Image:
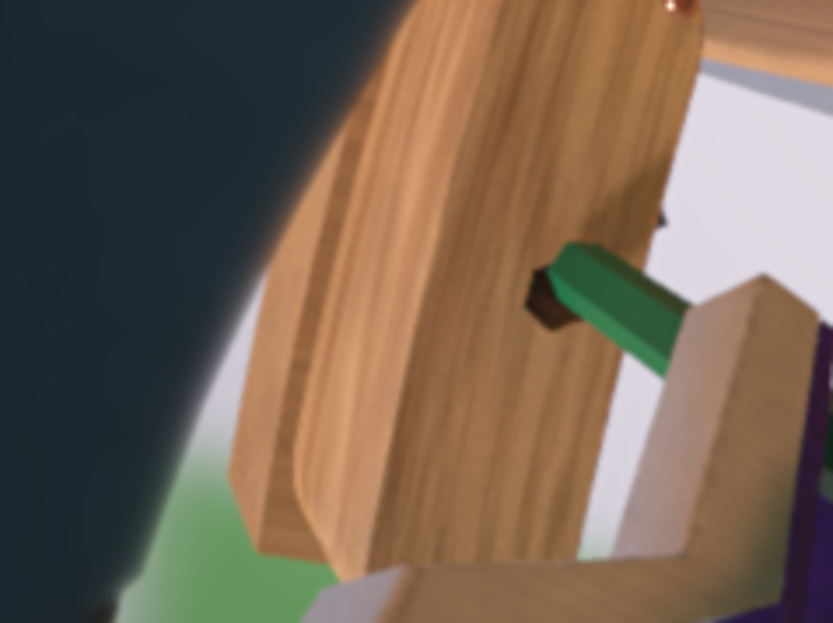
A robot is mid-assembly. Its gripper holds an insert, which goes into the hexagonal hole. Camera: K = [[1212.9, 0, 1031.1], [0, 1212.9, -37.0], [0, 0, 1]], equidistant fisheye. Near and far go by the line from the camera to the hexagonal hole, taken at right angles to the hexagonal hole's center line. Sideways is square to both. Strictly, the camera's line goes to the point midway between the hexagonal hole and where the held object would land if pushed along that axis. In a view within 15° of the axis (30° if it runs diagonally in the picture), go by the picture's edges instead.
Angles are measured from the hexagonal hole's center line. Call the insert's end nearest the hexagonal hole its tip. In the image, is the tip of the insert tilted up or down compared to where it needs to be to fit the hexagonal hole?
up
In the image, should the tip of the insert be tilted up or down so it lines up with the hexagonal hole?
down
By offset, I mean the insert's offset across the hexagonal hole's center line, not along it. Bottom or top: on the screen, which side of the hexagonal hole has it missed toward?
top
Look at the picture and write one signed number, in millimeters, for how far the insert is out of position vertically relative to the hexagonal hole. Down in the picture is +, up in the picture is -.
-3.3 mm
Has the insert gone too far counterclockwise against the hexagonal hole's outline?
No
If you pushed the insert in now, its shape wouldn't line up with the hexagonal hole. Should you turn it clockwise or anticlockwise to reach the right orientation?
Turn it anticlockwise.
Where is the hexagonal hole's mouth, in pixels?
(559, 295)
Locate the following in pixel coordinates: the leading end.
(579, 271)
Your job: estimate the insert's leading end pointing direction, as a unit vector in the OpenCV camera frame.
[-0.69, -0.07, 0.72]
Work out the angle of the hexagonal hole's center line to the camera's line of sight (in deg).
26 deg
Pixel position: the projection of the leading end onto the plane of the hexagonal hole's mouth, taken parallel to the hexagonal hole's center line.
(570, 266)
